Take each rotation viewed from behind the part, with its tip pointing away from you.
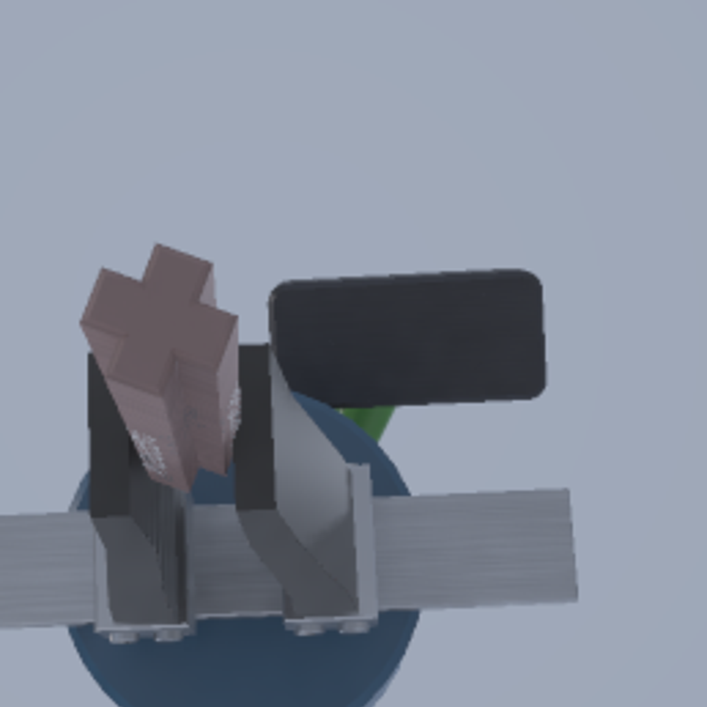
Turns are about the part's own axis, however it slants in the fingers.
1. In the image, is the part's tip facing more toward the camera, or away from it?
Toward
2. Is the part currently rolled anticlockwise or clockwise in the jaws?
Anticlockwise
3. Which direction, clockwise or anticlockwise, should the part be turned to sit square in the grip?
Clockwise
